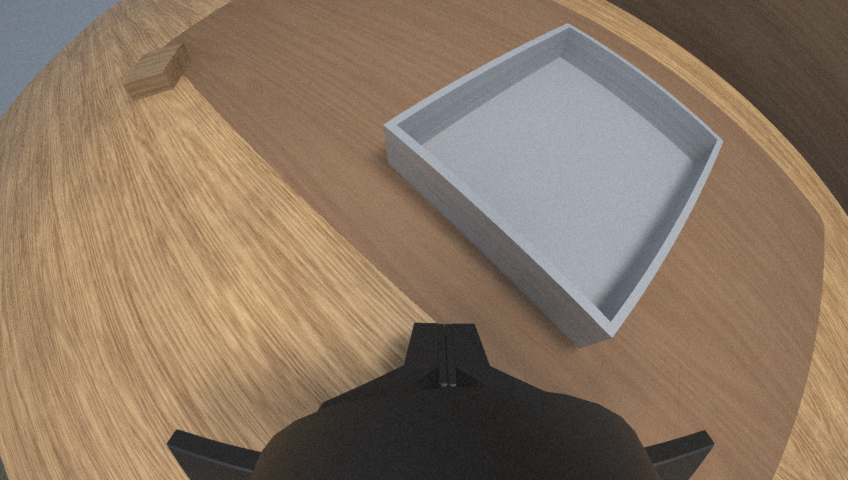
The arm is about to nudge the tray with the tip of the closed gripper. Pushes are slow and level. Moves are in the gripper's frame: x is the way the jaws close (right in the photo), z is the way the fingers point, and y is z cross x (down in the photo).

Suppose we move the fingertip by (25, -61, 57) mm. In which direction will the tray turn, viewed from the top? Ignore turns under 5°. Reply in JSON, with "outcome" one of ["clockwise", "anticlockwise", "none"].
{"outcome": "clockwise"}

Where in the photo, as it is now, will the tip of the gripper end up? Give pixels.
(499, 148)

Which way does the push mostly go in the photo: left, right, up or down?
up

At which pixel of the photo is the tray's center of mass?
(579, 151)

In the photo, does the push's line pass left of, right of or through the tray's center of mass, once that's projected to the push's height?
Left of it
